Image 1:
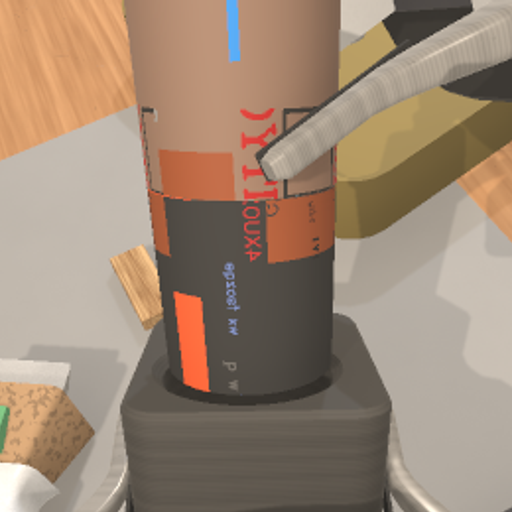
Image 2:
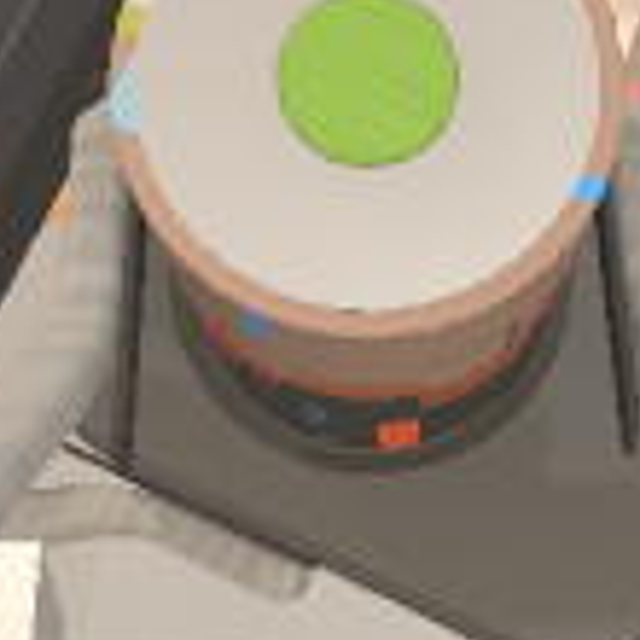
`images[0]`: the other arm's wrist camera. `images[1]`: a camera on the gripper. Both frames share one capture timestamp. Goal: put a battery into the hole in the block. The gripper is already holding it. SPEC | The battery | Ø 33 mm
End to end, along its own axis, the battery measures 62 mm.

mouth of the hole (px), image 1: [248, 366]
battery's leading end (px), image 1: [251, 360]
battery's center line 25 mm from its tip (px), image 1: [244, 233]
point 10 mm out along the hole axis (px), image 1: [246, 318]
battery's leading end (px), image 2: [373, 277]
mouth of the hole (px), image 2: [371, 271]
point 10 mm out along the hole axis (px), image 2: [375, 253]
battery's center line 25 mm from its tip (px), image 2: [371, 215]
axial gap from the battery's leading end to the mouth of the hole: 1.0 mm
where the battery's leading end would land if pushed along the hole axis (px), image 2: [373, 279]
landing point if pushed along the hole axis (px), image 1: [251, 365]

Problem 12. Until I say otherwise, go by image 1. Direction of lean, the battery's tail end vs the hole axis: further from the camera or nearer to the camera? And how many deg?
nearer, 3°

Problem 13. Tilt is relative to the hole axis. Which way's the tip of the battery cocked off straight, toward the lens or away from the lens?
Away

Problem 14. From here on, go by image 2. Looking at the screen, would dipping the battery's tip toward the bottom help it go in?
No
